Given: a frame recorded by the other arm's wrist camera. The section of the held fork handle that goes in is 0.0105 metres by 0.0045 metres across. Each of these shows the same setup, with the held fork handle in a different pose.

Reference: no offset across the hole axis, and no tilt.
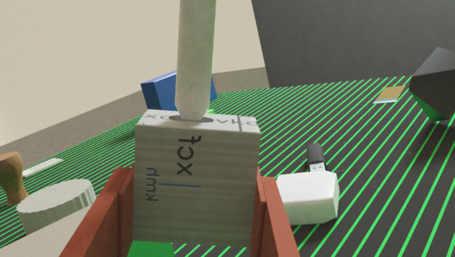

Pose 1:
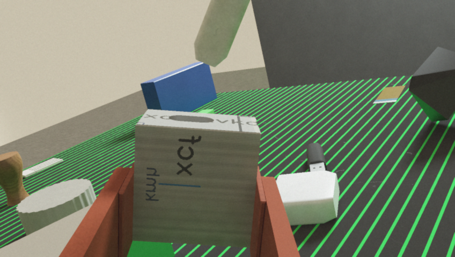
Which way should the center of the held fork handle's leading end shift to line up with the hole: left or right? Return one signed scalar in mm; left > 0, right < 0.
3.2
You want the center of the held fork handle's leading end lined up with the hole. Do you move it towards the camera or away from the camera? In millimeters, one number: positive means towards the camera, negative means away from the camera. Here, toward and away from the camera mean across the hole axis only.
-1.1
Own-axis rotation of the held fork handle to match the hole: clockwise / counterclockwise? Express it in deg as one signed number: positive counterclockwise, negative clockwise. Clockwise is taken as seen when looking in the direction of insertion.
0
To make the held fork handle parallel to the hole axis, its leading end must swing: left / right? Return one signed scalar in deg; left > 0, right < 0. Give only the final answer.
-18

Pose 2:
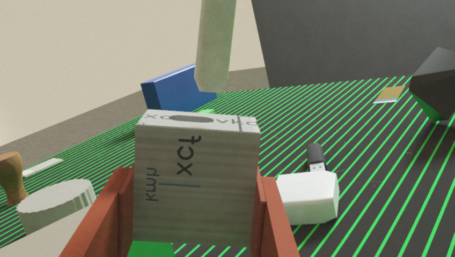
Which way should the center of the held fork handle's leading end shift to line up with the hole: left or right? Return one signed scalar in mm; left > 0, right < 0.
5.0
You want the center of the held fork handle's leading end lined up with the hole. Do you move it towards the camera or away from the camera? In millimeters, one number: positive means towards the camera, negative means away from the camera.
-1.7
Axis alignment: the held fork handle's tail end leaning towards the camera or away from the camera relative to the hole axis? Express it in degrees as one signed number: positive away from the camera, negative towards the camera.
3
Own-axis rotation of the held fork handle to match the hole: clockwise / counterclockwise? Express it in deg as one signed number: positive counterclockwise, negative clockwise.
-23
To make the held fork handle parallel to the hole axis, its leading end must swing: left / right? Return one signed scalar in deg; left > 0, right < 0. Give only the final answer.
-2

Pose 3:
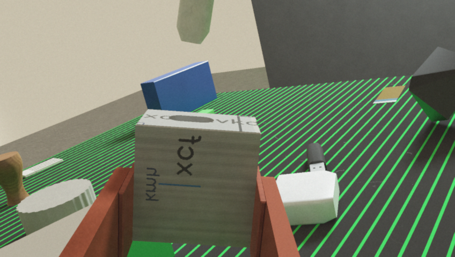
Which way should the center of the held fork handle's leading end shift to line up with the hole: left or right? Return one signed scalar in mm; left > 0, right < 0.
-1.4
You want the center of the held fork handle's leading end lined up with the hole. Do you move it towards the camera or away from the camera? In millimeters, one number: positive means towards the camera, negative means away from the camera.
4.9
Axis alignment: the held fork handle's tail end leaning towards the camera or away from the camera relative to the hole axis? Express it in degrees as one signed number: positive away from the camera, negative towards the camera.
0
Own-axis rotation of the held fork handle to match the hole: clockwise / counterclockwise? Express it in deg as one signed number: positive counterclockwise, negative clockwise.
17
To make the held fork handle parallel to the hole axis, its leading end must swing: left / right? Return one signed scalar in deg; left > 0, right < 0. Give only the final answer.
-5

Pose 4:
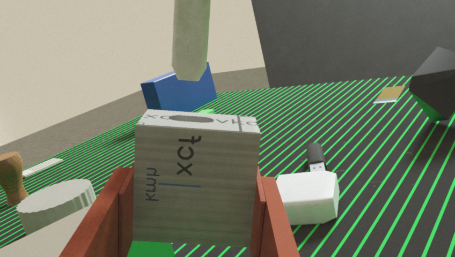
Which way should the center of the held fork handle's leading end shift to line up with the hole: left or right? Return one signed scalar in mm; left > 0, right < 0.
-1.6
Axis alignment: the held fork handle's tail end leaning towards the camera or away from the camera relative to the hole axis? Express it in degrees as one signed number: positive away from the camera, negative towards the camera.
0
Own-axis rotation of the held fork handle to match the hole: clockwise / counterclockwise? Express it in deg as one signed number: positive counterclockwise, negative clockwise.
0
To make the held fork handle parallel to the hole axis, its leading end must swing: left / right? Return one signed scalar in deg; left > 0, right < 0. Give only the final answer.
0

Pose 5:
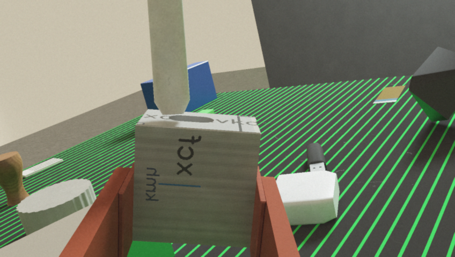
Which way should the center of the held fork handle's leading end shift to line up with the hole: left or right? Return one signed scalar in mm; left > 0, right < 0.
-5.5
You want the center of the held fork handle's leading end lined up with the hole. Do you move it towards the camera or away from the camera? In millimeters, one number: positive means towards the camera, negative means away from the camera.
-3.7
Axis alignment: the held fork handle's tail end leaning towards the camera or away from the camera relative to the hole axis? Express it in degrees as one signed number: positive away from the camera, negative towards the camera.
16
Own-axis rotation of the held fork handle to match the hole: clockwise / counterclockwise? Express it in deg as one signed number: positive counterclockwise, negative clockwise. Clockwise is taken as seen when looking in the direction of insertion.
-3
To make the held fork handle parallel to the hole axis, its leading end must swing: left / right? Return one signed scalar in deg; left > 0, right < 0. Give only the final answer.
7

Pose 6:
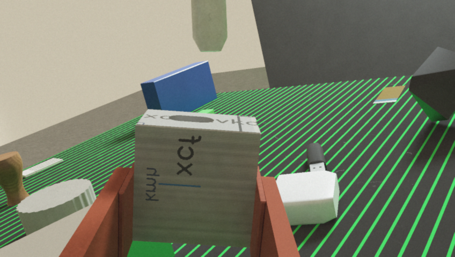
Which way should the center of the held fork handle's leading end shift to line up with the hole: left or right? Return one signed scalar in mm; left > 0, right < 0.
4.5
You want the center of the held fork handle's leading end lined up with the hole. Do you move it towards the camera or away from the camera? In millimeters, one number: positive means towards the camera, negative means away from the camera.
-0.7
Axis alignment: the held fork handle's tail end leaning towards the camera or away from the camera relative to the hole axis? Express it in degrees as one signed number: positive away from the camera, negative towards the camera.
11
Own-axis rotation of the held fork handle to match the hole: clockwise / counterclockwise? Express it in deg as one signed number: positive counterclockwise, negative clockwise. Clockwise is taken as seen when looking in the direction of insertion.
-14
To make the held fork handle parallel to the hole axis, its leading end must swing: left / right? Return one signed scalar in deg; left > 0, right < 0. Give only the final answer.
6
